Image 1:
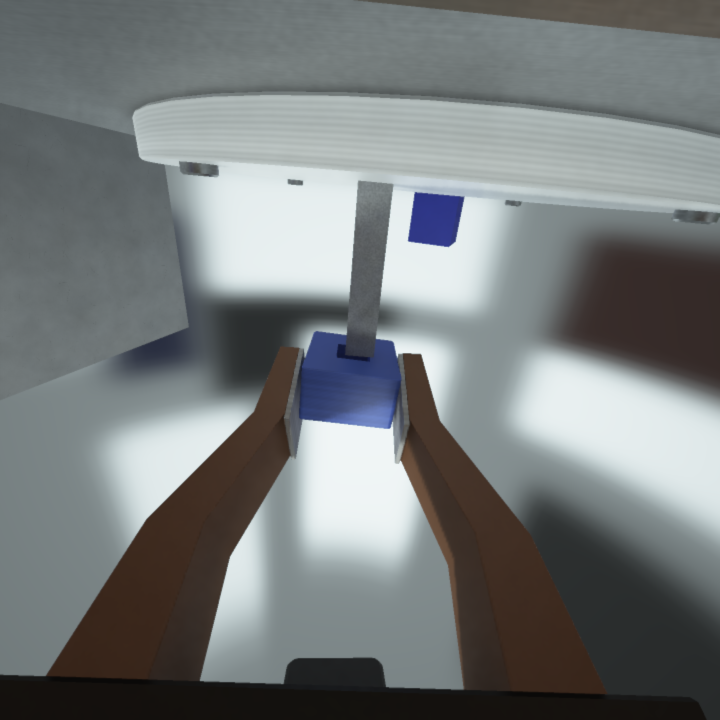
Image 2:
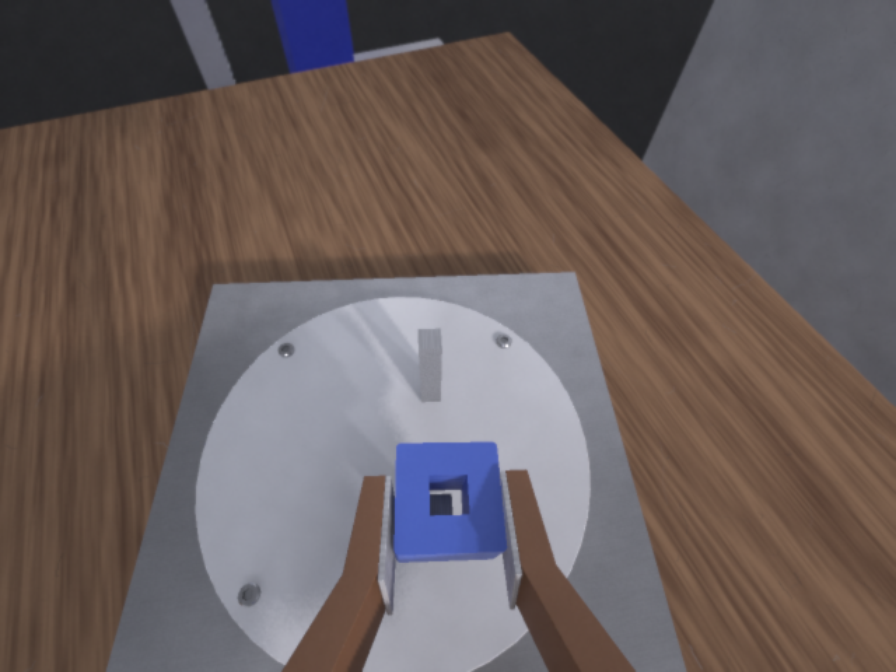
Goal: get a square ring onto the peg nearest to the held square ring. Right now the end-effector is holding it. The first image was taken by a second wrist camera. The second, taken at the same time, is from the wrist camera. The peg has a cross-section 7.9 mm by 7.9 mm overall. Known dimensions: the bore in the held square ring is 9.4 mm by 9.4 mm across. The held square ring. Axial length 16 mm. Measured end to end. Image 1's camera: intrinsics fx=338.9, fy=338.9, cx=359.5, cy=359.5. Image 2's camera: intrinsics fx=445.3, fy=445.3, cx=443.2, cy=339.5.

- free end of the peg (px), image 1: (359, 350)
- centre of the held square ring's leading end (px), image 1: (353, 352)
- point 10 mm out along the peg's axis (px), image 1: (356, 380)
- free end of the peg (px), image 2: (438, 509)
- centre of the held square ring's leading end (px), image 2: (444, 508)
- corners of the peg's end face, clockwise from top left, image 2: (423, 494), (451, 493), (453, 523), (424, 525)
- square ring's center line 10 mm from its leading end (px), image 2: (447, 499)
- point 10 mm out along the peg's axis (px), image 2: (438, 500)
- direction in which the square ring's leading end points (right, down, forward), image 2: [-0.07, 0.53, 0.85]
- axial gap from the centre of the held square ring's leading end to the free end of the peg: 1 mm
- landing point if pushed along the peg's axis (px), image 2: (444, 508)
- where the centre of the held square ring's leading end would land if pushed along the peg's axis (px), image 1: (353, 349)
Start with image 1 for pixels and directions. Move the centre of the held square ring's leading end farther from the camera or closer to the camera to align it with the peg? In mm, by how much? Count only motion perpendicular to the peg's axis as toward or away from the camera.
0 mm
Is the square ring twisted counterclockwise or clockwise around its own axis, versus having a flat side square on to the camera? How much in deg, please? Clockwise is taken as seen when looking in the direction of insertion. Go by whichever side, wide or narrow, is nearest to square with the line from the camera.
2 degrees clockwise
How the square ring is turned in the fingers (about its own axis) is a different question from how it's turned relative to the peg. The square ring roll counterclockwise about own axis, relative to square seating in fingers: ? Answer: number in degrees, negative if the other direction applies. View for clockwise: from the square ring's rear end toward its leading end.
0
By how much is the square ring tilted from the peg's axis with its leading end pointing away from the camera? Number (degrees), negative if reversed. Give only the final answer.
0
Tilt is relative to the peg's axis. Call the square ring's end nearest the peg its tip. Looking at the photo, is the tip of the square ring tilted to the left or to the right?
To the right.
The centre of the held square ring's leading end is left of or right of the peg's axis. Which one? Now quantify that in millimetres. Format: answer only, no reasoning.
2 mm left
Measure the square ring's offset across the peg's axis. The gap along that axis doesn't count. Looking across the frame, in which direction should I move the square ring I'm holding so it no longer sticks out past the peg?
To the right.
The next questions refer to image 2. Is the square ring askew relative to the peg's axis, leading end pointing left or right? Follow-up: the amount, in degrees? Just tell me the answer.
3 degrees left
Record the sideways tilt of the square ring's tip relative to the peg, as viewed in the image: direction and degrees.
Left, 3°
